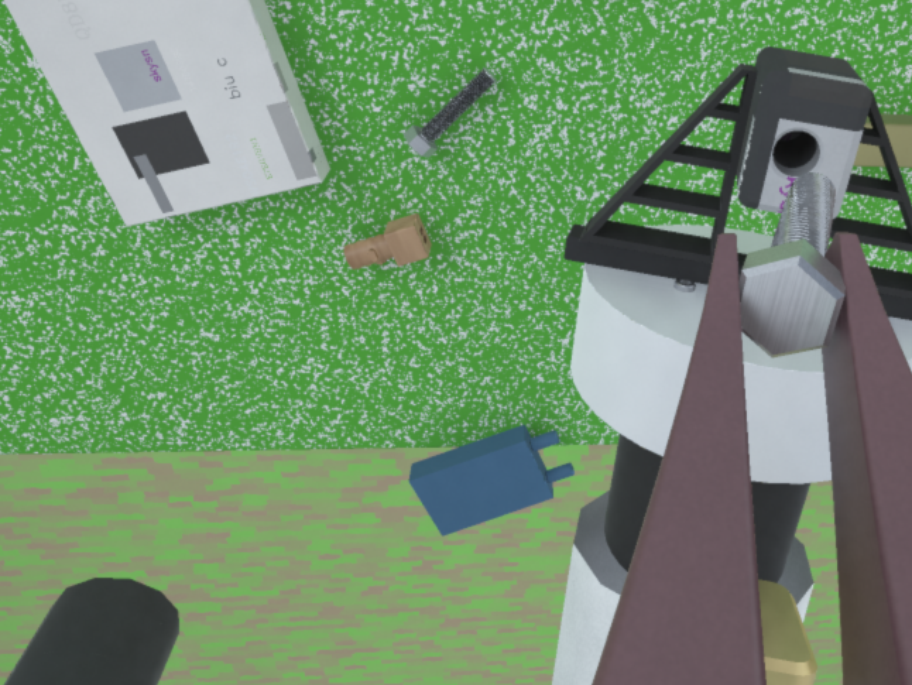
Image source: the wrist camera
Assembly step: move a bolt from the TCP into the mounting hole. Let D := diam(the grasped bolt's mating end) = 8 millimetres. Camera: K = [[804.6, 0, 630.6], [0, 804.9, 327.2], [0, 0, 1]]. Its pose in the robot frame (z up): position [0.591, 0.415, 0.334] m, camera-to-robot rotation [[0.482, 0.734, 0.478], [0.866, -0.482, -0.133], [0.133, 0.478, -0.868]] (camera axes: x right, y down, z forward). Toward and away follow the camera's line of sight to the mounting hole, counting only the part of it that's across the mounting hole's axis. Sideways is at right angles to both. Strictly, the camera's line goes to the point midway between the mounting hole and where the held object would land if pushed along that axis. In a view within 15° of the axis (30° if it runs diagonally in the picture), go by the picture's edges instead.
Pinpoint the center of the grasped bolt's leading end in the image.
(811, 194)
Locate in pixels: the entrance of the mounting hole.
(796, 154)
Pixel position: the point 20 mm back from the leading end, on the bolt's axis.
(802, 236)
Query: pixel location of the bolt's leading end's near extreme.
(805, 173)
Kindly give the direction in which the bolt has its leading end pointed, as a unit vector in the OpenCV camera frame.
[0.26, -0.45, 0.85]
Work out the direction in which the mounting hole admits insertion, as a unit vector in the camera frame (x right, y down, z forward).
[0.09, -0.47, 0.88]
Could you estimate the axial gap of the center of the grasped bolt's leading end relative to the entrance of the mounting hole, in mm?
24 mm
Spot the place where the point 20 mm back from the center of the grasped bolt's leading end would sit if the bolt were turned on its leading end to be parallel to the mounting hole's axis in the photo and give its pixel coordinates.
(825, 238)
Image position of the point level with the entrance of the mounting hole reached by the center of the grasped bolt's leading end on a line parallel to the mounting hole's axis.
(799, 154)
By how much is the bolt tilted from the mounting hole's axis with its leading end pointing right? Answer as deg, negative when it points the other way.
+9
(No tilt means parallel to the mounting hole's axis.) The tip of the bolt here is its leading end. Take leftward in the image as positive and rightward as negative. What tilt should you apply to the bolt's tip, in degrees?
9°
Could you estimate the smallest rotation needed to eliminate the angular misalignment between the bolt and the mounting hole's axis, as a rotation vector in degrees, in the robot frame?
[-9, 5, 0]
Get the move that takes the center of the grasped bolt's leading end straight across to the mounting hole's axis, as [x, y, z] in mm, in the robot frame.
[-0.1, -0.5, -0.1]
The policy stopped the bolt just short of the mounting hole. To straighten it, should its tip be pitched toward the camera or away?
Its tip should be pitched toward the camera.
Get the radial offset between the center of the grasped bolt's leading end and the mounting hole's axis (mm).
1 mm
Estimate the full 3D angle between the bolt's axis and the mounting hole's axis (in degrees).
10°
